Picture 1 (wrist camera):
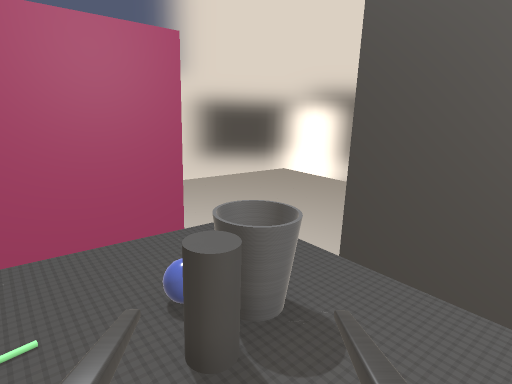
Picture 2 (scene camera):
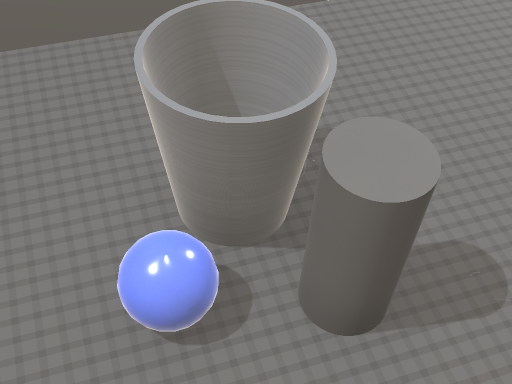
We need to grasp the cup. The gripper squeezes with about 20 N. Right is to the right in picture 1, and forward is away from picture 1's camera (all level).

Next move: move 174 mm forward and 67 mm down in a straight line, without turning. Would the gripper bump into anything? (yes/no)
yes
